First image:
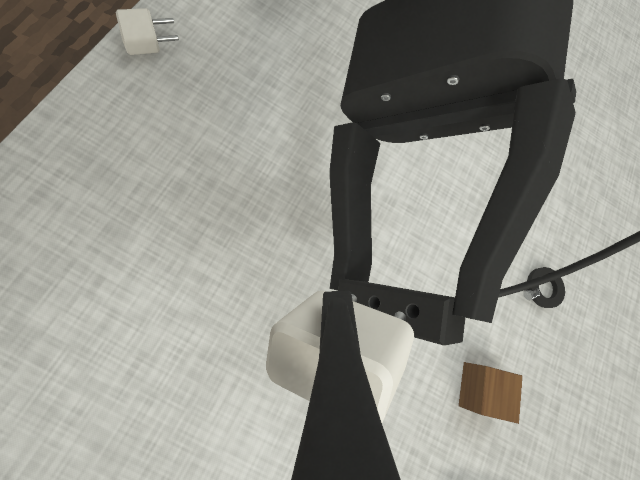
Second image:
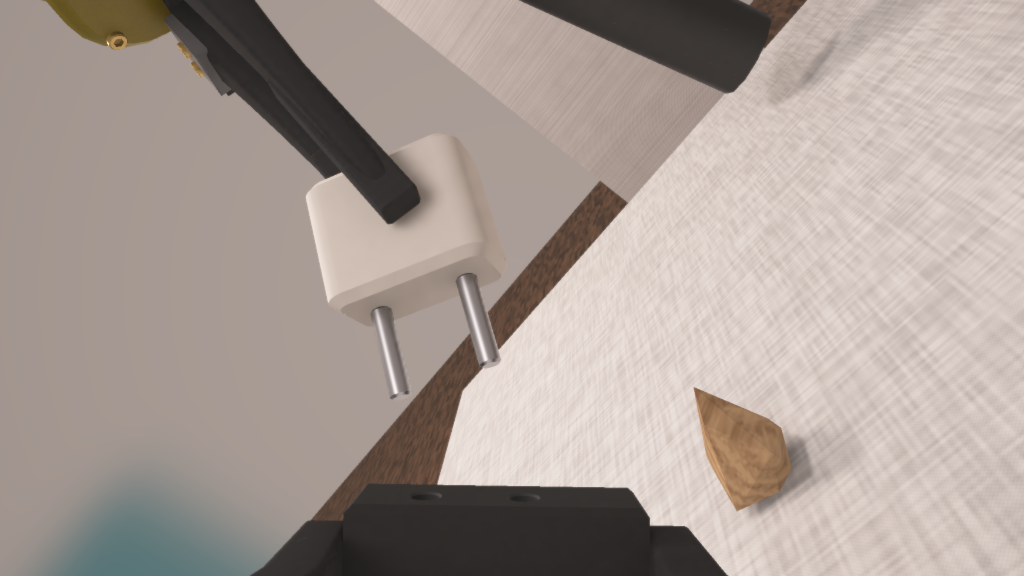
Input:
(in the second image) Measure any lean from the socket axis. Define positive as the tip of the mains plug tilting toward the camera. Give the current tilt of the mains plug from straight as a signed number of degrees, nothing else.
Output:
21
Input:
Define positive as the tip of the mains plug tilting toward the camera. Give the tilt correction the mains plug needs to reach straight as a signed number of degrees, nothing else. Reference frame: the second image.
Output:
-21
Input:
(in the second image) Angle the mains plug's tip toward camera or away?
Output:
away
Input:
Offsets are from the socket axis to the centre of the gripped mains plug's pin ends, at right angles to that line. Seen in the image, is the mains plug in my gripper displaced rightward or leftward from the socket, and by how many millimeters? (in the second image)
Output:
Leftward, 5.9 mm
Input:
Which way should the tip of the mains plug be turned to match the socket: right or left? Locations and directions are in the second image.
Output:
Left
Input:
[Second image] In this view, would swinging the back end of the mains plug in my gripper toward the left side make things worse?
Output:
Yes
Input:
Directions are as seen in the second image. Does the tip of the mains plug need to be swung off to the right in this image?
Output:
No.
